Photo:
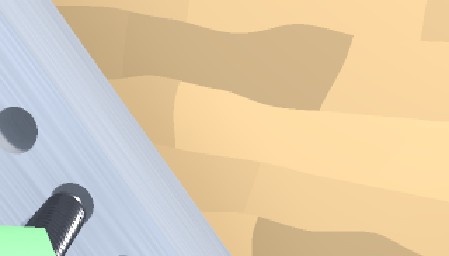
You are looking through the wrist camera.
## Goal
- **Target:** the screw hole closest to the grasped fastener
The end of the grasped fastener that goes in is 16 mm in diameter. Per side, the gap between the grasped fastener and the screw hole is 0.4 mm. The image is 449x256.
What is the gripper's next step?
It's lined up and straight, so slide it straight in.
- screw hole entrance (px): (71,205)
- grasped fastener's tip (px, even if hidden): (65,212)
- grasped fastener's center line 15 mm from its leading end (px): (53,227)
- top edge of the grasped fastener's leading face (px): (66,192)
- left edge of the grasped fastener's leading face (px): (45,209)
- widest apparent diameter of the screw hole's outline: 46 px
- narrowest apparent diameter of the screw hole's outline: 42 px
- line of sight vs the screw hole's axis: 24°
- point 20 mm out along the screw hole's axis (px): (57,225)
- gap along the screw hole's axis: 8 mm
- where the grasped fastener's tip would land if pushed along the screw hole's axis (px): (70,205)
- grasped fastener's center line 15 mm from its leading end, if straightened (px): (54,227)
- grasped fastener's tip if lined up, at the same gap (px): (66,212)
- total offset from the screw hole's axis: 0 mm
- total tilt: 1°
